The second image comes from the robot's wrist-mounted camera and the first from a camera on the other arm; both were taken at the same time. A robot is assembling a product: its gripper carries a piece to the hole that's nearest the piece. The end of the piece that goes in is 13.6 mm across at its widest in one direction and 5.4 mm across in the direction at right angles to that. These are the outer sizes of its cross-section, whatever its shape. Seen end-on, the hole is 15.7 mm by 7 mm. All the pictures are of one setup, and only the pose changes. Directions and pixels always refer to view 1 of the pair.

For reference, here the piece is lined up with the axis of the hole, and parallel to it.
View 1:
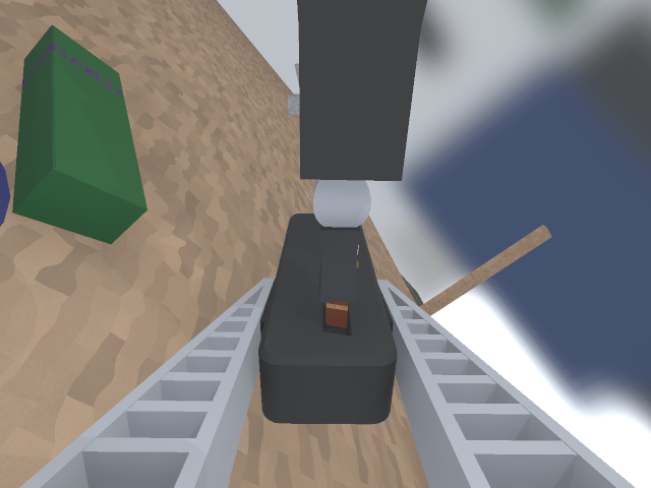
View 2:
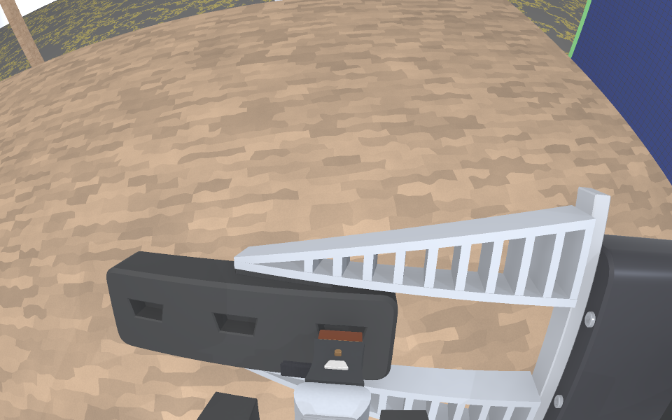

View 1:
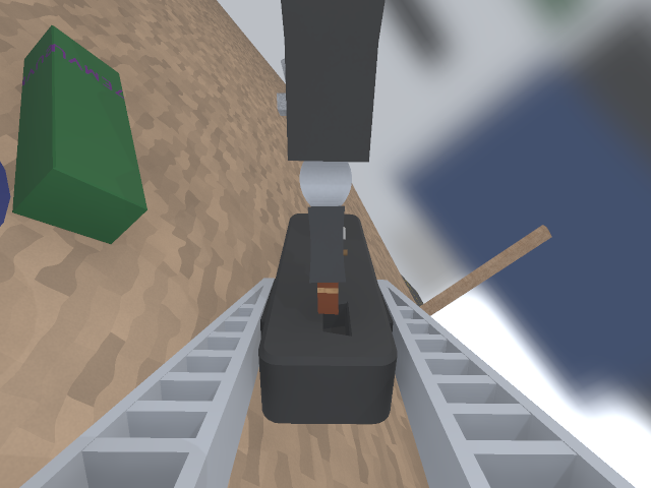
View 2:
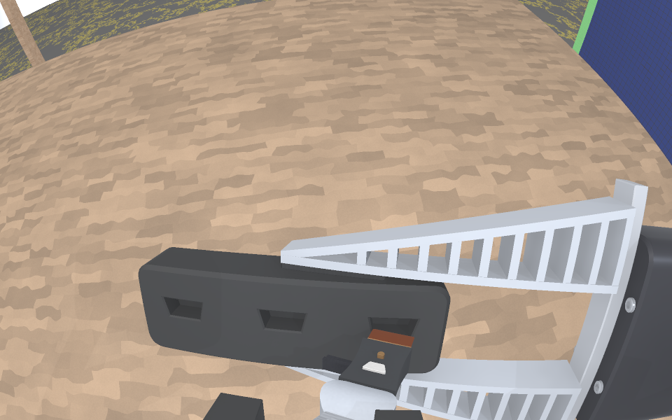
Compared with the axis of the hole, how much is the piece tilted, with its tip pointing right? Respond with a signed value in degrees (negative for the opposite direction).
+2.8
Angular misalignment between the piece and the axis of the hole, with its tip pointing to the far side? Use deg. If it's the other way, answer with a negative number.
-17.7
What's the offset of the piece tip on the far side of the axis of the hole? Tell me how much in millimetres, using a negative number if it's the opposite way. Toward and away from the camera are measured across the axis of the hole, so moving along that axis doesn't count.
-0.1

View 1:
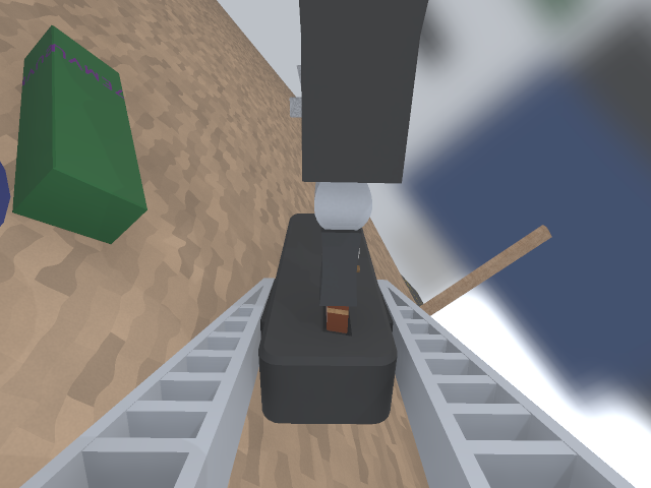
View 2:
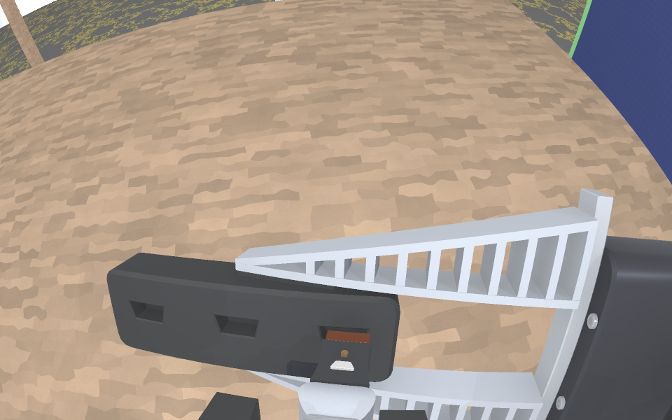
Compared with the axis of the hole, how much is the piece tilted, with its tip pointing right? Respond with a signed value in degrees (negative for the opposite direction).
-0.2
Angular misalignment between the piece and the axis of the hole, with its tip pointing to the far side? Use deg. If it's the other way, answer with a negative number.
-2.4
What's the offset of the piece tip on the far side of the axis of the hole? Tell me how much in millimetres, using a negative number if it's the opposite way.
-1.8
